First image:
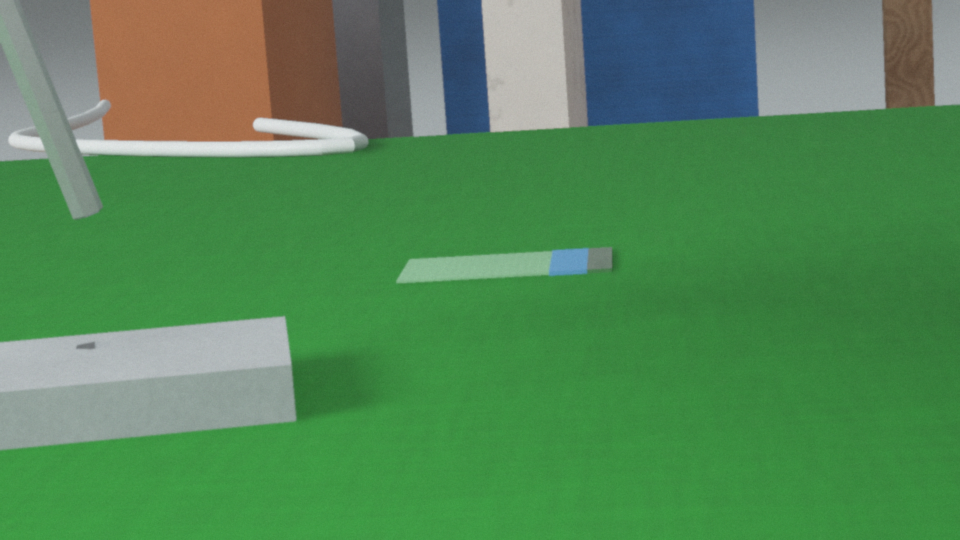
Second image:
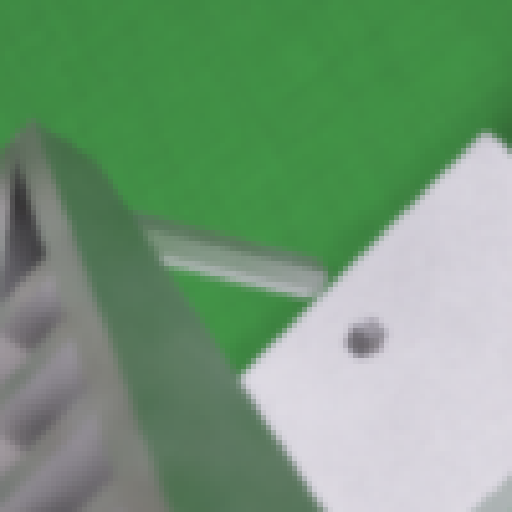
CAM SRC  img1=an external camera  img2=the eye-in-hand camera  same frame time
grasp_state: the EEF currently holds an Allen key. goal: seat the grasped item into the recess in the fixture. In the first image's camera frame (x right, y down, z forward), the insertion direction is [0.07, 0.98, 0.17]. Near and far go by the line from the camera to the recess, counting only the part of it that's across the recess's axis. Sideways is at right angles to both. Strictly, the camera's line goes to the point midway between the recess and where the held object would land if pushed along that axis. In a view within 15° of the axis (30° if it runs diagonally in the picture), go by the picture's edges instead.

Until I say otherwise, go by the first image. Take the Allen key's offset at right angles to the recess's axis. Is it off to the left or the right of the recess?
right

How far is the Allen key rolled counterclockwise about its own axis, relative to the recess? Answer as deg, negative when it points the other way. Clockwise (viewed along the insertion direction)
-11

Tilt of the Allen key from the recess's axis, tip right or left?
right

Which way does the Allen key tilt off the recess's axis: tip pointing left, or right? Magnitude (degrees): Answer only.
right, 16°
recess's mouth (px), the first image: (93, 345)
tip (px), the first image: (88, 214)
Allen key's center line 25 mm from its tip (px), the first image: (10, 22)
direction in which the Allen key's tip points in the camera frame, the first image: [0.34, 0.92, 0.21]
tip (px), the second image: (313, 278)
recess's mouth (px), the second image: (365, 338)
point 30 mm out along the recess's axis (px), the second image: (236, 228)
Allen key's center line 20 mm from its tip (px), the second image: (182, 245)
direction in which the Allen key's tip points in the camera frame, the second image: [0.70, 0.15, 0.70]
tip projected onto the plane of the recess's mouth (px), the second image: (380, 335)
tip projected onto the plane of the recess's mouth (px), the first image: (102, 346)

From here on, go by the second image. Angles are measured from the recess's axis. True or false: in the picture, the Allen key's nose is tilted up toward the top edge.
True

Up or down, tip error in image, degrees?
Up 16°

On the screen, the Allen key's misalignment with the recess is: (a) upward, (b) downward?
(a) upward

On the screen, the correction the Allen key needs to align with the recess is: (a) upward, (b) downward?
(b) downward
